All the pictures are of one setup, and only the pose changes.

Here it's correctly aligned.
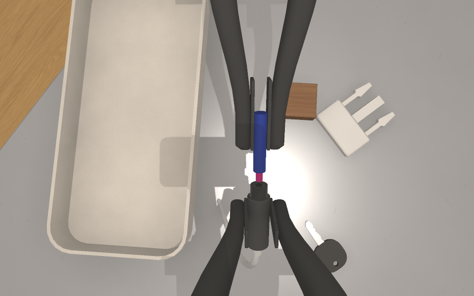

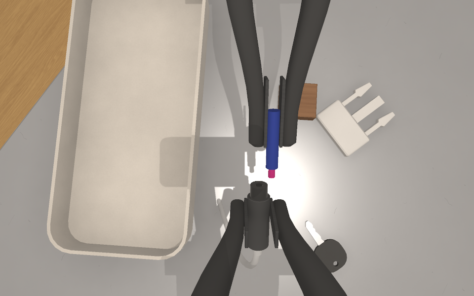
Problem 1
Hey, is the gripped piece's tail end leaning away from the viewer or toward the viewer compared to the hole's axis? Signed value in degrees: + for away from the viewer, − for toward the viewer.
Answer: 1
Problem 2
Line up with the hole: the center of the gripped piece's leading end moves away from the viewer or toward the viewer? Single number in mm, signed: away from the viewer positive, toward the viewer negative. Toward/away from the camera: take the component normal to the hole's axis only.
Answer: -5
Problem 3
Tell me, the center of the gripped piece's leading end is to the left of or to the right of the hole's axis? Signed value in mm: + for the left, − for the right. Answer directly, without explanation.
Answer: -6
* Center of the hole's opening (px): [259, 184]
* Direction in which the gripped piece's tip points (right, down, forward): [0.00, 0.94, 0.35]

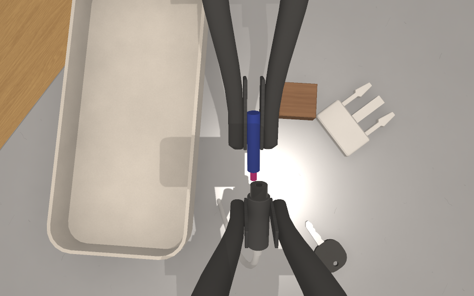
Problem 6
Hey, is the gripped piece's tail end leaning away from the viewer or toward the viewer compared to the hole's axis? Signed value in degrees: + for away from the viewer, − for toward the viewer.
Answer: -3
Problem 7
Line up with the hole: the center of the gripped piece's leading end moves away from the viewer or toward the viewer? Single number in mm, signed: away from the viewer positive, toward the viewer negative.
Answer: 0
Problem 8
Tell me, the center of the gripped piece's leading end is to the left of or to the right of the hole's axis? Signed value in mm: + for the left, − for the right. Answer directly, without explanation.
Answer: 3
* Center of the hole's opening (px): [259, 184]
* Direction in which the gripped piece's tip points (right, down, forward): [0.02, 0.91, 0.42]

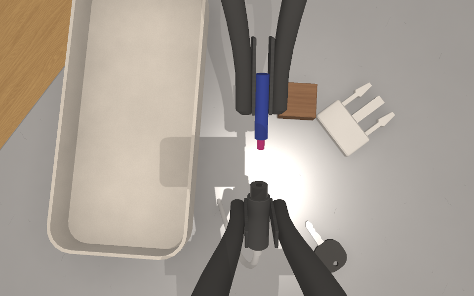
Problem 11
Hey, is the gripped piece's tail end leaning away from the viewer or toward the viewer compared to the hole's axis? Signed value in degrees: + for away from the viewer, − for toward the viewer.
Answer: 0
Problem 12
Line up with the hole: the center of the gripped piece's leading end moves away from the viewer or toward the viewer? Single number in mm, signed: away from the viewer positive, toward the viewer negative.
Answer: 3
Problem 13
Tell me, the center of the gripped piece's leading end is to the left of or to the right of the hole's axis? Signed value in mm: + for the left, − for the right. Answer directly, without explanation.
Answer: 0
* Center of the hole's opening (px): [259, 184]
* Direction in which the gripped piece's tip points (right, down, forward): [0.00, 0.93, 0.37]
